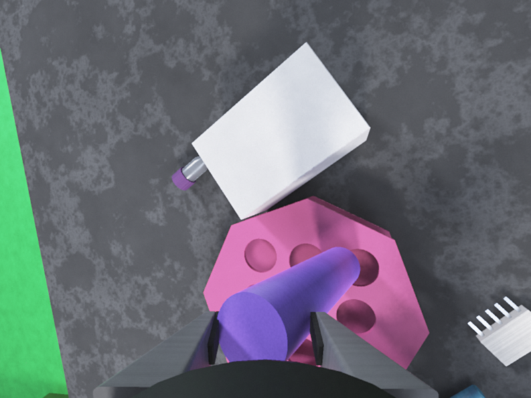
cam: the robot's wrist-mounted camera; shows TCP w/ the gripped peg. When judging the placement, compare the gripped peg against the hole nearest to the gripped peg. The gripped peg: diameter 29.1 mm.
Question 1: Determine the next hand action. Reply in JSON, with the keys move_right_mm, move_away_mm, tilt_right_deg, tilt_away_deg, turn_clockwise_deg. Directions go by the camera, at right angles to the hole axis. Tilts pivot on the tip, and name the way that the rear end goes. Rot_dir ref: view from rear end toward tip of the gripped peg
{"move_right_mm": 13.6, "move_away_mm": 1.5, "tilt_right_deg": 11, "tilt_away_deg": 5, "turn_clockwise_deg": 0}

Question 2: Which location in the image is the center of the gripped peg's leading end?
(339, 266)

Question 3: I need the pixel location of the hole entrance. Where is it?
(358, 267)

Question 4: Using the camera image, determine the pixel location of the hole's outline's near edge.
(359, 248)

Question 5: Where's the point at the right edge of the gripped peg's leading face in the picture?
(359, 269)

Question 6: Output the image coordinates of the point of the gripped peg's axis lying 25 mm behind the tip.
(330, 273)

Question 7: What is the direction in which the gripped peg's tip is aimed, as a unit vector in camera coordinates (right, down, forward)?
[0.49, 0.03, 0.87]

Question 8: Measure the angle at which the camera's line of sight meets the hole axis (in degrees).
18

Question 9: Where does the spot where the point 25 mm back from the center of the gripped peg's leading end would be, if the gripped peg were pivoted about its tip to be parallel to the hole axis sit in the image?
(338, 277)
